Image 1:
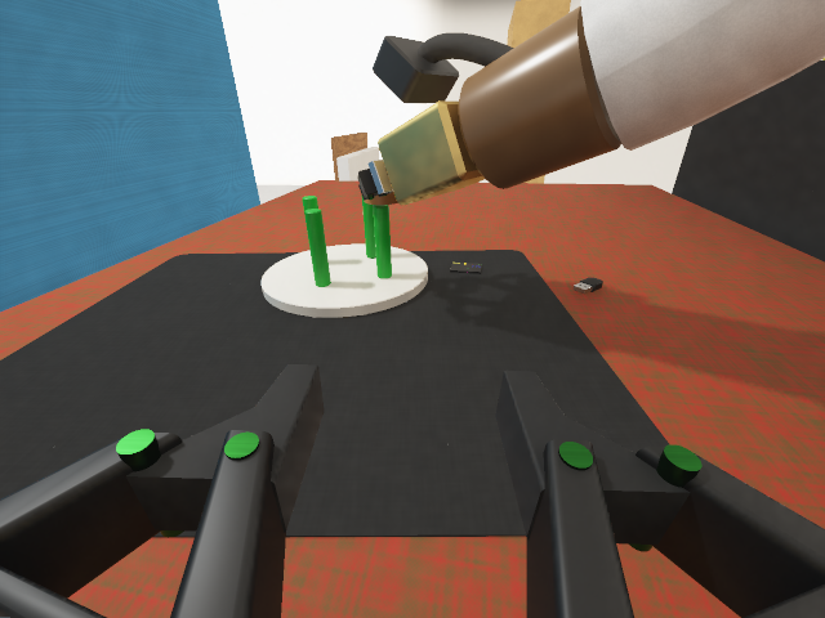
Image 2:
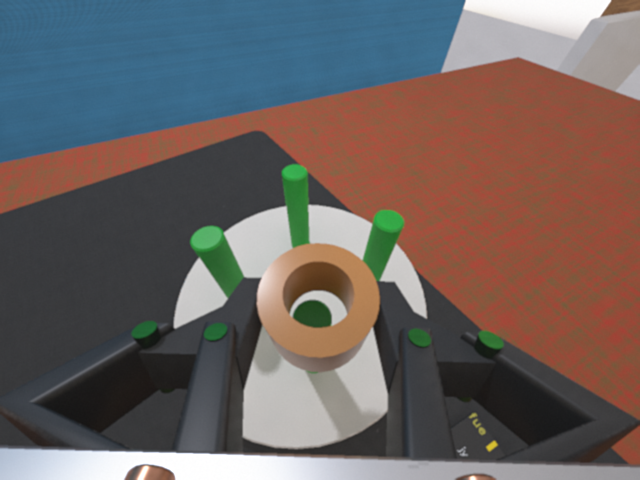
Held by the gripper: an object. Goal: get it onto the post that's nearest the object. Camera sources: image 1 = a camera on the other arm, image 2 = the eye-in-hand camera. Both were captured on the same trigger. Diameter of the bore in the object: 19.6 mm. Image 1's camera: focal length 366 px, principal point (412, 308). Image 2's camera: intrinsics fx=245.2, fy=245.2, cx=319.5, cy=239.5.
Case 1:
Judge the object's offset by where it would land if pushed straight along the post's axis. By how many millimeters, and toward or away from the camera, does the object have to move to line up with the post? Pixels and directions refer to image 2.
1.2 mm away from the camera.
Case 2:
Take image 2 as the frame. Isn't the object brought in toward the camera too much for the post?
Yes
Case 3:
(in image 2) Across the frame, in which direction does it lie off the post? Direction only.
right
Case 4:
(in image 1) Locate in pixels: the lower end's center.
(383, 200)
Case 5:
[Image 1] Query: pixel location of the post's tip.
(380, 204)
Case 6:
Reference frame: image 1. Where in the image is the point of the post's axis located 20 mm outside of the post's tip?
(379, 181)
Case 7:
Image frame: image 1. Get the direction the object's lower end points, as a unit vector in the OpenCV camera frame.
[0.02, 0.88, 0.48]
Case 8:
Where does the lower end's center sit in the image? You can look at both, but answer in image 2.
(318, 317)
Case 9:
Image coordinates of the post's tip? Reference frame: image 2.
(312, 317)
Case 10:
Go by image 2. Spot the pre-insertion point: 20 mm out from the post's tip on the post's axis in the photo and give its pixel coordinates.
(311, 292)
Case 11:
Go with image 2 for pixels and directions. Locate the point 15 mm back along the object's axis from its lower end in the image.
(318, 298)
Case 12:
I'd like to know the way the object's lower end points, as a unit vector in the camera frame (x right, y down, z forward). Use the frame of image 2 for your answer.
[0.00, 0.61, 0.79]
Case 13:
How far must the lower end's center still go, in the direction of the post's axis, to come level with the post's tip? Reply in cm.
0.32 cm
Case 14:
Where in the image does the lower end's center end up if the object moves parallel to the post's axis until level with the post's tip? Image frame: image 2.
(318, 320)
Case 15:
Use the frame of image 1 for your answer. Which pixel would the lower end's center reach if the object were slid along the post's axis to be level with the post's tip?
(383, 204)
